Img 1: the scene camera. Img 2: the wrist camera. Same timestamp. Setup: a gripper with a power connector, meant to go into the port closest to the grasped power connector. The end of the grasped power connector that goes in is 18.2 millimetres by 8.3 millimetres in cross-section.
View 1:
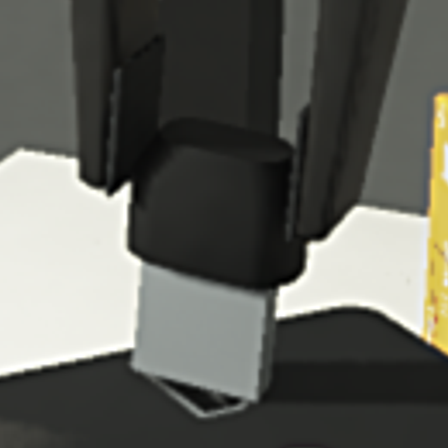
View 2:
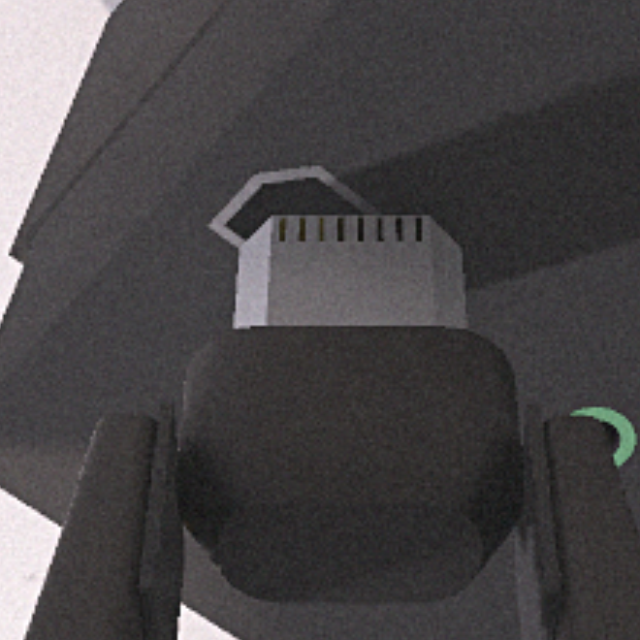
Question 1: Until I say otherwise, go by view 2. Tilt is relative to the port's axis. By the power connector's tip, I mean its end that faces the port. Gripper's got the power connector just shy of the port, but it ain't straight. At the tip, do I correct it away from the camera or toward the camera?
Away
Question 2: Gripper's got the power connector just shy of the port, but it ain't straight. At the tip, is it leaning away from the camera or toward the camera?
Toward
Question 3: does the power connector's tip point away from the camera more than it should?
no
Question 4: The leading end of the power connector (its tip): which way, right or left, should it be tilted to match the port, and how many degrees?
Right, 5°
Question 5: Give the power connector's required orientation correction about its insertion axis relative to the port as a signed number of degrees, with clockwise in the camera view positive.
39°
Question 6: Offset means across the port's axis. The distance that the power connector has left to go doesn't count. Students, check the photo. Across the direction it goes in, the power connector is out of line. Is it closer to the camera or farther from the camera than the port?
Closer
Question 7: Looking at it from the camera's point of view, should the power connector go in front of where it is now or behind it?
behind
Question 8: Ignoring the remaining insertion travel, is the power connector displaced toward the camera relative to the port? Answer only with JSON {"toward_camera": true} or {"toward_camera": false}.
{"toward_camera": true}
